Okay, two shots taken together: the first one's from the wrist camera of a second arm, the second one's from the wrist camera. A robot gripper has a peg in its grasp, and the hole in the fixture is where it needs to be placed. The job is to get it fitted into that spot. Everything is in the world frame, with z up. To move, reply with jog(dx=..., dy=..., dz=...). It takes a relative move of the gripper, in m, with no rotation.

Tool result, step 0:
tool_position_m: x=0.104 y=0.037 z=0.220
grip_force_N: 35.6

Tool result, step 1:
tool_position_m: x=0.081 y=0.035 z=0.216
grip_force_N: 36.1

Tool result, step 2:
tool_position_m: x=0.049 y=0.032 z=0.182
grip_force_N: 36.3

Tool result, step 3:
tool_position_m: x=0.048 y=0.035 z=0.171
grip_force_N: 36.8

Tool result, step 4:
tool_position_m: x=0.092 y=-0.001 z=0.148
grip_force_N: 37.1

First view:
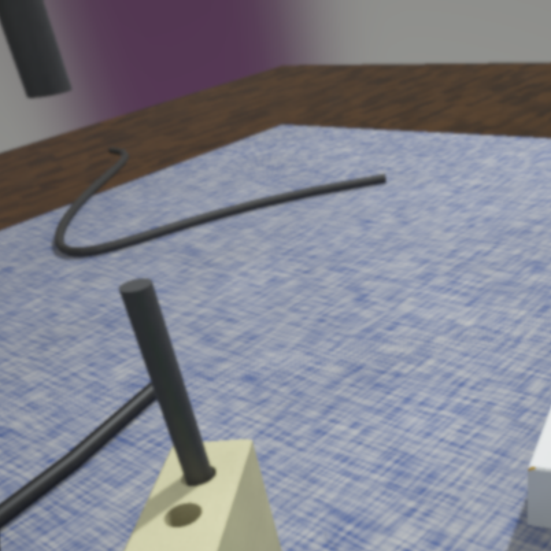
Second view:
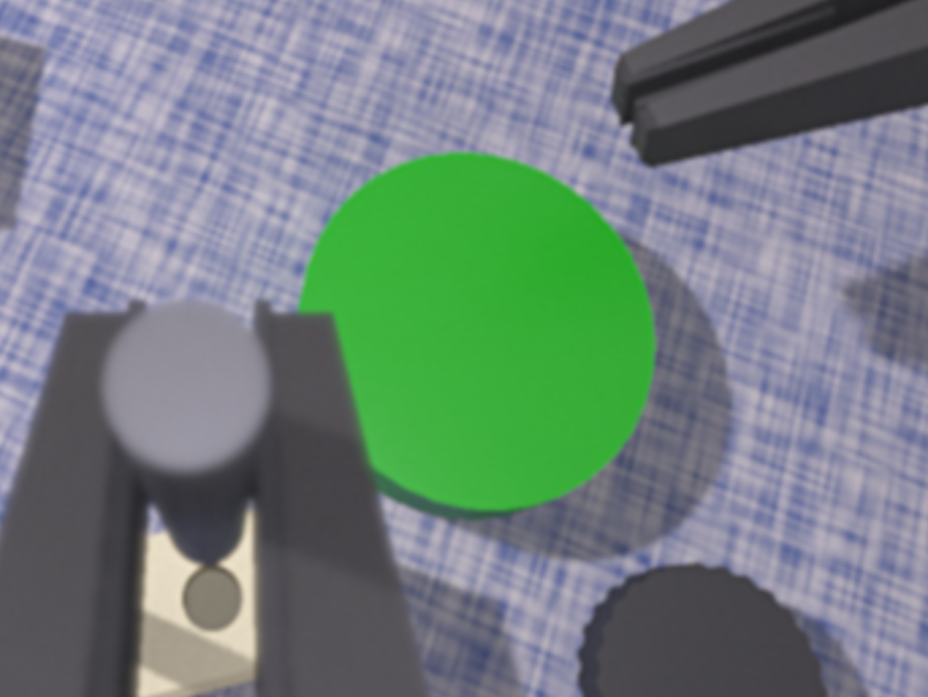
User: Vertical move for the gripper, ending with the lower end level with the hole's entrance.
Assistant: jog(dx=0.000, dy=0.000, dz=-0.078)

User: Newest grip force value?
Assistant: 37.1 N
